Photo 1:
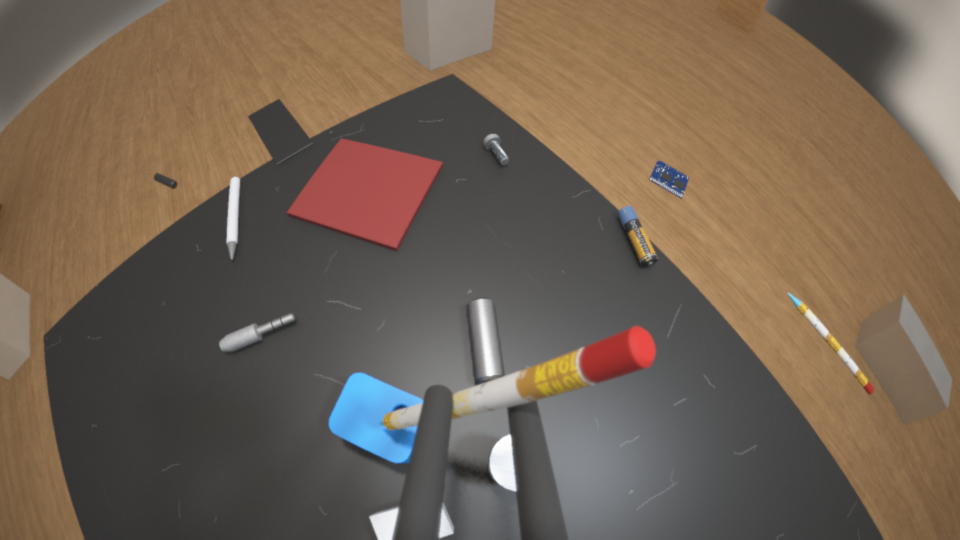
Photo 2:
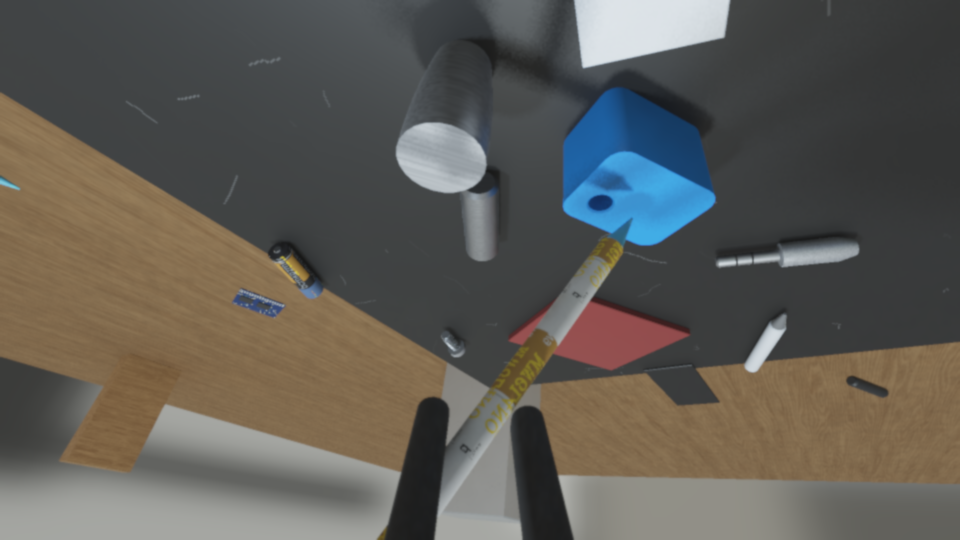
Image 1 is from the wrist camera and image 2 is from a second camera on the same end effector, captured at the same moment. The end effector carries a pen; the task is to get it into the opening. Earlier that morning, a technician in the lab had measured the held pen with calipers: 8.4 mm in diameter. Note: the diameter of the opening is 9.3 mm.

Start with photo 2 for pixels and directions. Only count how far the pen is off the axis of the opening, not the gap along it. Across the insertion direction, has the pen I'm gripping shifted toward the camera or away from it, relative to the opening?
It has shifted toward the camera.
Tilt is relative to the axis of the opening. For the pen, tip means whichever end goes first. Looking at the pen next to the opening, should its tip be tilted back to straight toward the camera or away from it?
Its tip should be tilted back toward the camera.
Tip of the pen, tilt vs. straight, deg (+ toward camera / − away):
-12°
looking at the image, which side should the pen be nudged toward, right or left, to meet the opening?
left
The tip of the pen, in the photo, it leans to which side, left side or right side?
right
